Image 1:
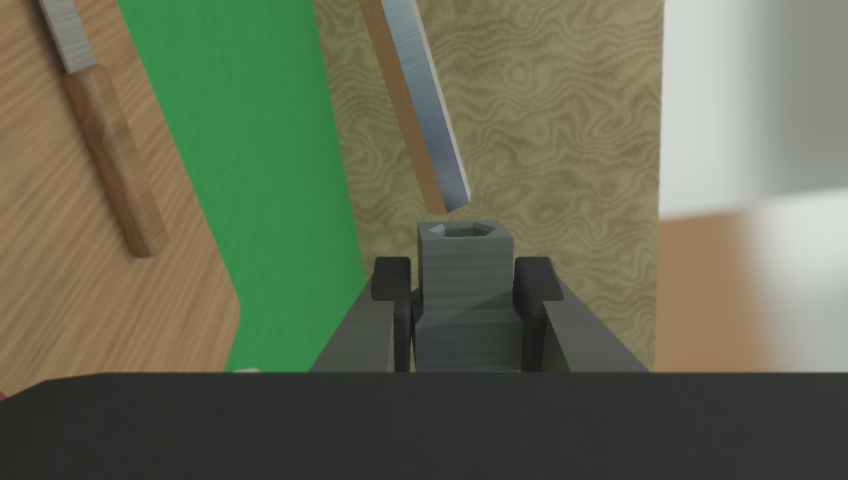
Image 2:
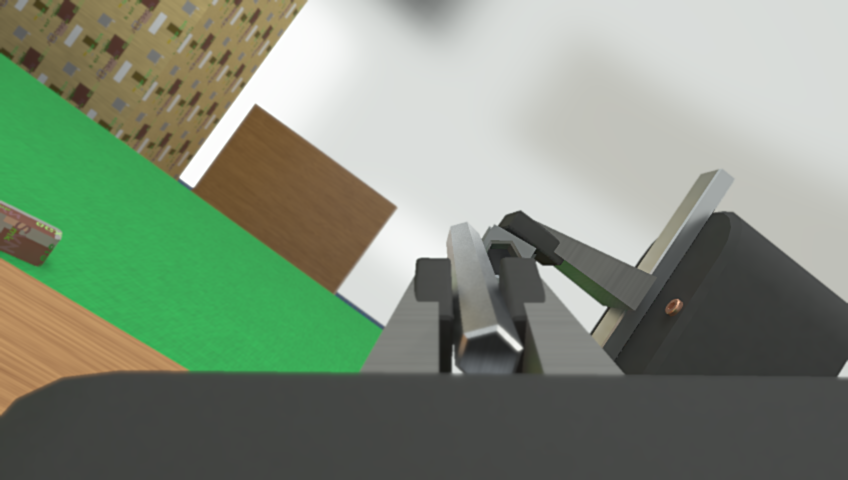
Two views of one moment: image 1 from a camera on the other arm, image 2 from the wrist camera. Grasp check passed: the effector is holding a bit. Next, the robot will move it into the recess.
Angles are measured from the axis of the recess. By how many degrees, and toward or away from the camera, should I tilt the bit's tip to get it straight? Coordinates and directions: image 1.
14 degrees, toward the camera.
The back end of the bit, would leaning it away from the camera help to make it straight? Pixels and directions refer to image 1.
Yes
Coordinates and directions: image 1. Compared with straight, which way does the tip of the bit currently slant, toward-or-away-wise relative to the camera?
Away from the camera
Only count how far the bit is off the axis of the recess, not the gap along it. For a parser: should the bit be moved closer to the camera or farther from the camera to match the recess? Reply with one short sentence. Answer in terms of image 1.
It should be moved closer to the camera.
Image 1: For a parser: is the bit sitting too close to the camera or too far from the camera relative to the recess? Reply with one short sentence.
It is too far from the camera.
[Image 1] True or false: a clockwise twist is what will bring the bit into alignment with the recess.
True
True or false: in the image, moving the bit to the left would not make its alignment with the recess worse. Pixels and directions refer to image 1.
False
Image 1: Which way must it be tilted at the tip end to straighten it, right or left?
left
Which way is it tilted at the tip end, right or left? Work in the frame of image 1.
right
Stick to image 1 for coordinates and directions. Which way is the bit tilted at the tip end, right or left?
Right
